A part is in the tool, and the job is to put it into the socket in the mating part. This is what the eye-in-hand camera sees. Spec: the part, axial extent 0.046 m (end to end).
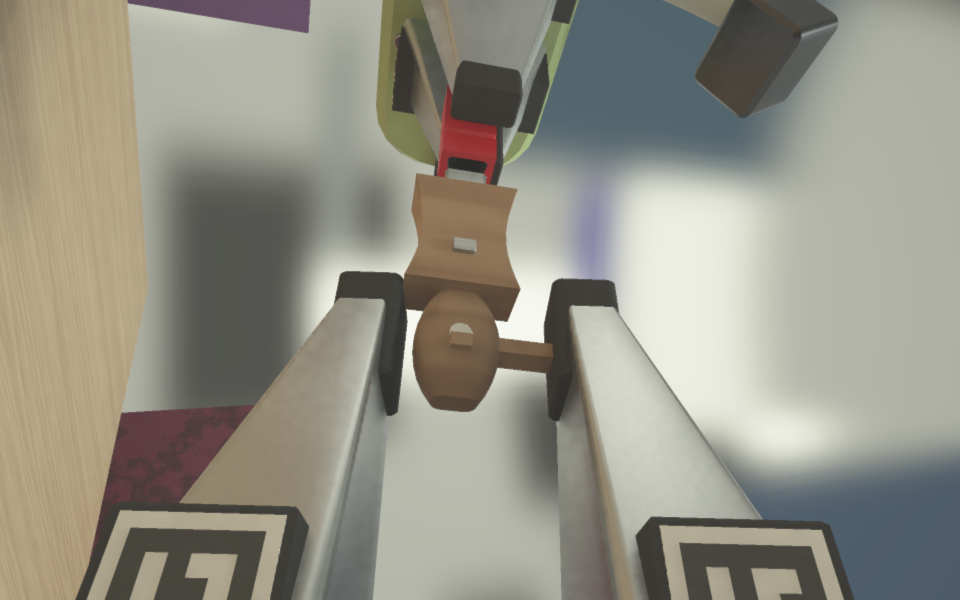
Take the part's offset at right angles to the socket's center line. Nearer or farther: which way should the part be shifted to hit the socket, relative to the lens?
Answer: Farther
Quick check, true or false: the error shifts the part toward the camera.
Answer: True
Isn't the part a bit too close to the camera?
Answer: Yes
